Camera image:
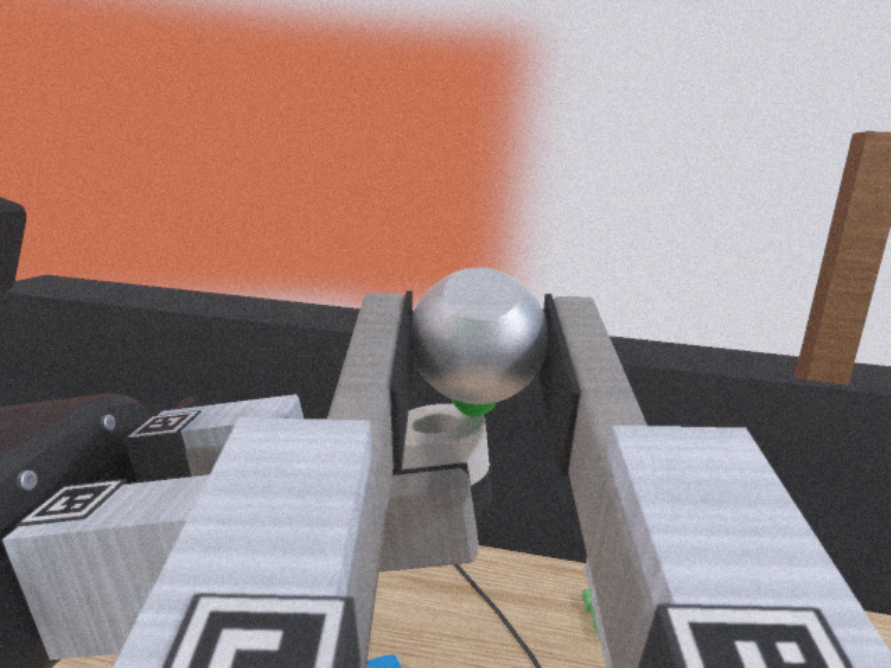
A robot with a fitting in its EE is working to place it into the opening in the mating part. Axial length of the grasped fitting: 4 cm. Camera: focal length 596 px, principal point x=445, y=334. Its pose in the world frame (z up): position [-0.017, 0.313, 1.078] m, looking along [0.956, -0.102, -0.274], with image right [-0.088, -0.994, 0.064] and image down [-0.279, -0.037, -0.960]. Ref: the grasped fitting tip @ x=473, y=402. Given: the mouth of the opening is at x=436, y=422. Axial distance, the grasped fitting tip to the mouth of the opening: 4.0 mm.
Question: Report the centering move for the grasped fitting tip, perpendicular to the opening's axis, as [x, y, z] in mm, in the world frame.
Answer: [-0.5, 10.3, -1.7]

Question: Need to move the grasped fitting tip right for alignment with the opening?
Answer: no

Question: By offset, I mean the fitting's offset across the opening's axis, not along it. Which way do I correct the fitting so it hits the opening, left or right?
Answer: left

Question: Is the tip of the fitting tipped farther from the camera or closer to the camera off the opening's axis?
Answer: farther

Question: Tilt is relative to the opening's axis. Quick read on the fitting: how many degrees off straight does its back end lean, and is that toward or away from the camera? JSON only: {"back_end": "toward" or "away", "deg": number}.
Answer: {"back_end": "toward", "deg": 32}

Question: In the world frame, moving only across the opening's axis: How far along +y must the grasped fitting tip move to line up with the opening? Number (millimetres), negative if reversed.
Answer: 10.3

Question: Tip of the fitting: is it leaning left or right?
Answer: Left.

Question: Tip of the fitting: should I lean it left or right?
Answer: Right.

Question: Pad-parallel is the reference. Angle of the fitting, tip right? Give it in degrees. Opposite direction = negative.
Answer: 0

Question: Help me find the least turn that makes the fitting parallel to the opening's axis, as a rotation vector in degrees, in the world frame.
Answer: [-3, 32, -5]

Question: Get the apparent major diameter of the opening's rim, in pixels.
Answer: 47 px

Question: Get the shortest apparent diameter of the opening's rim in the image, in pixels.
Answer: 19 px

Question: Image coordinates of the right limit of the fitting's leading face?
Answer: x=491, y=401

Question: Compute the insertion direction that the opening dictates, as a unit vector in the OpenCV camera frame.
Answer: [0.10, 0.96, 0.27]

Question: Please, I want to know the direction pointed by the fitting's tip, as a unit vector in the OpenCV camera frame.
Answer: [0.00, 0.67, 0.74]

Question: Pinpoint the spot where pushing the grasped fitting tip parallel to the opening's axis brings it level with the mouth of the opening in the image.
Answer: x=475, y=416

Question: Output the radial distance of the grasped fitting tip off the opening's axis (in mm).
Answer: 10.4 mm

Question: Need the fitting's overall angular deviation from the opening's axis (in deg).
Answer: 33°
